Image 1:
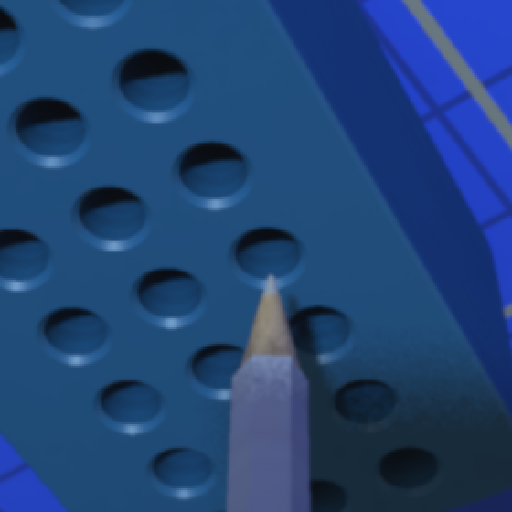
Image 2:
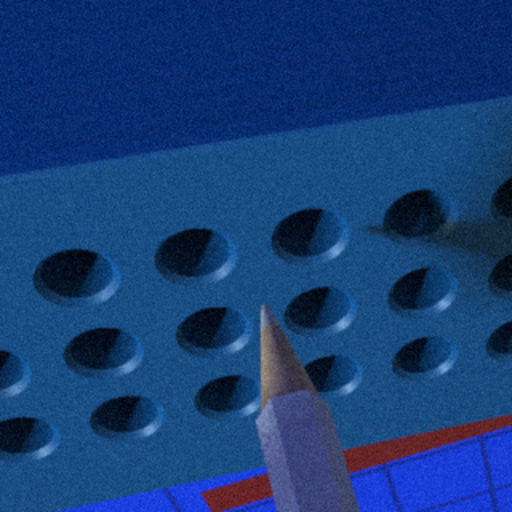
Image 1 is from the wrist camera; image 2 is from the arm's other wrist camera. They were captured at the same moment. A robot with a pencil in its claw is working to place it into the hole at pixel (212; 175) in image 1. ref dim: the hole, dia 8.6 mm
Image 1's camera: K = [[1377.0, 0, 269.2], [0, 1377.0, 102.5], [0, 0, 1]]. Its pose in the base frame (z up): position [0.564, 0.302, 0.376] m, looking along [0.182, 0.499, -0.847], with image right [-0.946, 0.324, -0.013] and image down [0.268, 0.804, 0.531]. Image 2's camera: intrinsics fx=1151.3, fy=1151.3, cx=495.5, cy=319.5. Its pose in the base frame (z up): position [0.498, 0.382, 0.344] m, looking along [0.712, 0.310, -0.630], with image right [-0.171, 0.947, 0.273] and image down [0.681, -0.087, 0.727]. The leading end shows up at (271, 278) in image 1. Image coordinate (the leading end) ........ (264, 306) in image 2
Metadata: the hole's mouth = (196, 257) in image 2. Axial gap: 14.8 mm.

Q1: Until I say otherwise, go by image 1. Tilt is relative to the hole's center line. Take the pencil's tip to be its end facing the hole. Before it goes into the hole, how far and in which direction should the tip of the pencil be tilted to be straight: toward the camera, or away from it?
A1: 3° away from the camera
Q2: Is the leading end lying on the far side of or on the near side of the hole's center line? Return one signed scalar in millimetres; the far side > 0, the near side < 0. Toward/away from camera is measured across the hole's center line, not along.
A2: 3.7
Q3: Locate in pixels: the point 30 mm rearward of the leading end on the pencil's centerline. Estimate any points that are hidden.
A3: (268, 482)
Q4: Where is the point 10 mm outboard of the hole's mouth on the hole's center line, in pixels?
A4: (208, 224)
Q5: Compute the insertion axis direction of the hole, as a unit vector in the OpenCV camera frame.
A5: [0.01, -0.53, 0.85]
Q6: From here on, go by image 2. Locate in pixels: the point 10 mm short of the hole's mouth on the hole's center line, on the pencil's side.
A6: (205, 314)
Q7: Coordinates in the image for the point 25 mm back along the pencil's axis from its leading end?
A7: (310, 479)
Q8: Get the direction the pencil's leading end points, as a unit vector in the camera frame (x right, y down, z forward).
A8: [-0.31, -0.73, 0.61]
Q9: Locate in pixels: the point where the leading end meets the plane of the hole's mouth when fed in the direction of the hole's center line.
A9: (247, 221)
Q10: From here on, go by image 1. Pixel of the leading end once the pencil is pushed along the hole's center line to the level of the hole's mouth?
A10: (272, 202)
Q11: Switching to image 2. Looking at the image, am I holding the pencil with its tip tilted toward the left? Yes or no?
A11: Yes
